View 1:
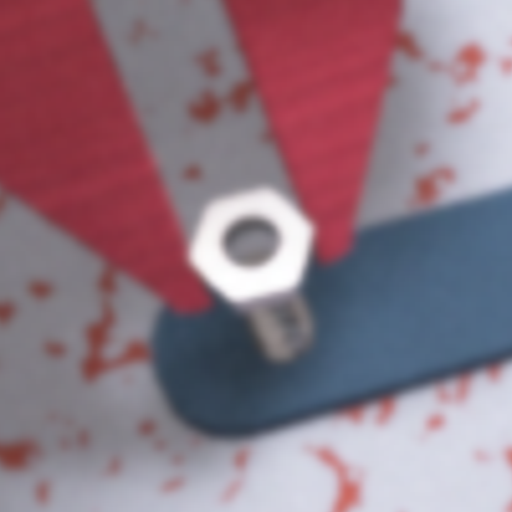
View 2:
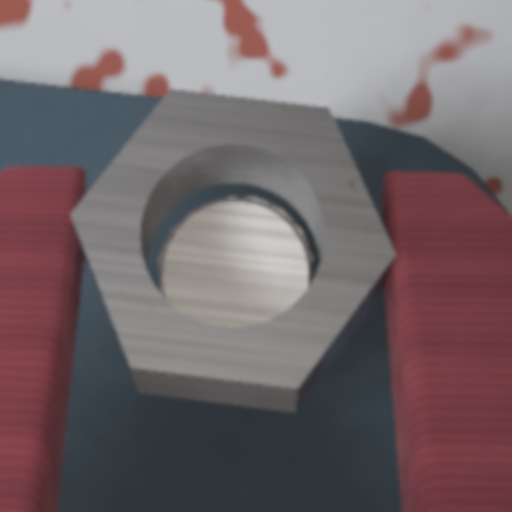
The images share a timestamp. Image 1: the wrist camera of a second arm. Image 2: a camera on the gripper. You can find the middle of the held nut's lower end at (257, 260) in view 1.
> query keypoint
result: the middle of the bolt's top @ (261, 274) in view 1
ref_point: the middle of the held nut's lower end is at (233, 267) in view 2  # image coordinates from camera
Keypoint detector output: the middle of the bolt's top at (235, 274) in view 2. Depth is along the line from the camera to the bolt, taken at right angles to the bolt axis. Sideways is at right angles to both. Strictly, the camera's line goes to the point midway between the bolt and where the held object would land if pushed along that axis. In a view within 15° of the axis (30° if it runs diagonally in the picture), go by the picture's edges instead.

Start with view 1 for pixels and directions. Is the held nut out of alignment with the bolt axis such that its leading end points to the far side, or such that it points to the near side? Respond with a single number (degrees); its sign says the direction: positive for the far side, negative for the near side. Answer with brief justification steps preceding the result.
If it were straight, the held nut would be seen about 28° from end-on
It's seen about 20° from end-on
Its top leans 28 - 20 = 8° to the near side, so its leading end points to the far side
Final answer: +8

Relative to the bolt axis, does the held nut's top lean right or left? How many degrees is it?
1 degree right

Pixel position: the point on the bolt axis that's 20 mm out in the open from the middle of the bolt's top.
(235, 203)

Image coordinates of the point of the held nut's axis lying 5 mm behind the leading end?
(253, 247)

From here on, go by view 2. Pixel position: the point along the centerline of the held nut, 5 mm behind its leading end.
(232, 243)

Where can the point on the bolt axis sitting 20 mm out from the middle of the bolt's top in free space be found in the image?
(237, 233)

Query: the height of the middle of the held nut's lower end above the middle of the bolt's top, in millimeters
4.0

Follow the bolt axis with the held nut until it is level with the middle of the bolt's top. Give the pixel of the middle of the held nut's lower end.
(233, 274)

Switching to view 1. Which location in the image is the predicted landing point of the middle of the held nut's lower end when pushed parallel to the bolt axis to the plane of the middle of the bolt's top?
(262, 274)
